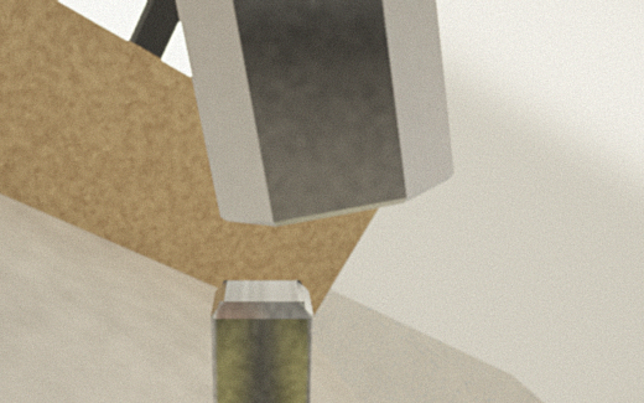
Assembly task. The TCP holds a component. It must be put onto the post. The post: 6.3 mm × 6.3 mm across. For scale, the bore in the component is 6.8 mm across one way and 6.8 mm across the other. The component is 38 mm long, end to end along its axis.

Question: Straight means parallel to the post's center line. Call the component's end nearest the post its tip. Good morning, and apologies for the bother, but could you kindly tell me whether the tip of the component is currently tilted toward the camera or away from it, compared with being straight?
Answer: Toward
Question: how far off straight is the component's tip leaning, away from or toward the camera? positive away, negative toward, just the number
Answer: -2°
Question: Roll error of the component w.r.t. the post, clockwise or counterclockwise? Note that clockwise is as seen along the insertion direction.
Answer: clockwise
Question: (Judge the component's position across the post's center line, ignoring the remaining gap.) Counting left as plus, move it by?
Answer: 4.6 mm
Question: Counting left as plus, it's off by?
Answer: -4.6 mm
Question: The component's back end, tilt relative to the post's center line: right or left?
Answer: left
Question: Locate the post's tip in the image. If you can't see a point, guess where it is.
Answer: [261, 290]
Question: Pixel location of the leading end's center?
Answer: [336, 200]
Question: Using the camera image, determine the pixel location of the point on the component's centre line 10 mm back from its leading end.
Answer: [308, 25]
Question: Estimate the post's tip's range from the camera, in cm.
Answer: 4.9 cm
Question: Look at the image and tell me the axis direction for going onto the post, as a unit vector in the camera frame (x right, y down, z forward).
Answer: [0.00, 0.92, 0.39]
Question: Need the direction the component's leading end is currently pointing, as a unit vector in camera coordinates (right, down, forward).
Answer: [0.19, 0.92, 0.33]
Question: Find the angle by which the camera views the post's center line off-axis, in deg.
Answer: 74°
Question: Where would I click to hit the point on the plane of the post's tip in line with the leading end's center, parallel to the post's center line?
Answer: [332, 290]
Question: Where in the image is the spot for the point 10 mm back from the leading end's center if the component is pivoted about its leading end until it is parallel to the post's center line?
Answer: [342, 21]
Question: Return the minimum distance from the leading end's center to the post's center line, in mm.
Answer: 4.6 mm
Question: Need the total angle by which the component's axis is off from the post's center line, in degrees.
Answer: 11°
